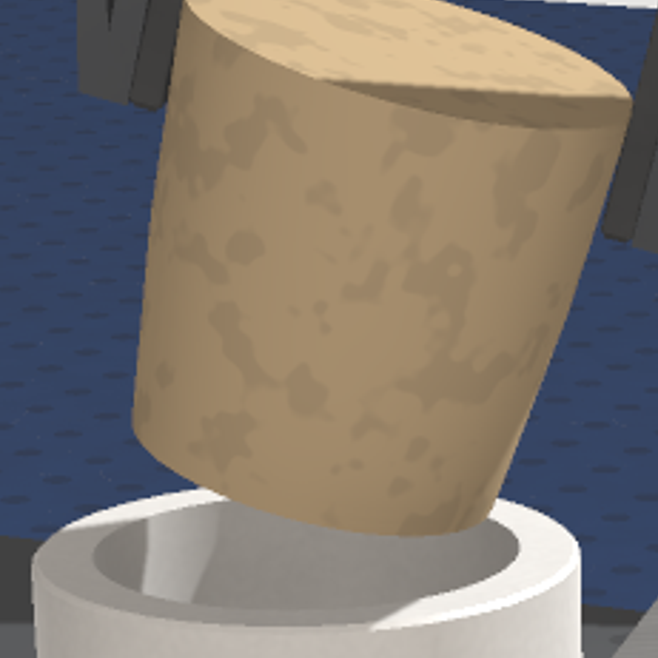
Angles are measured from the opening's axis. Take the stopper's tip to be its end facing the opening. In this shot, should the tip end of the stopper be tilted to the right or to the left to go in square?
It should be tilted to the right.

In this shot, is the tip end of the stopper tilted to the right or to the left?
It's tilted to the left.

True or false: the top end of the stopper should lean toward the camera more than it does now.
False

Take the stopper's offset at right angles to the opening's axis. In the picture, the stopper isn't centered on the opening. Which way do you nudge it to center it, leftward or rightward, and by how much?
Leftward, 0.7 mm
